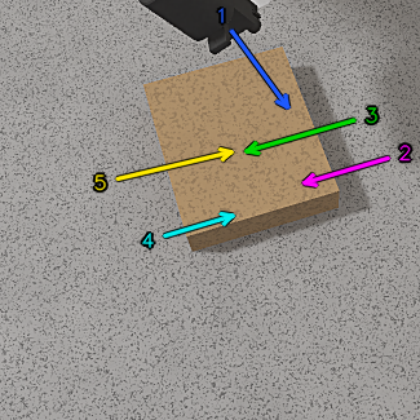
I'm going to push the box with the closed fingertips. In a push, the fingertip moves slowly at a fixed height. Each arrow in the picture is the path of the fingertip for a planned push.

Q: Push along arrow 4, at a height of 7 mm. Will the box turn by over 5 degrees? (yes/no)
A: yes
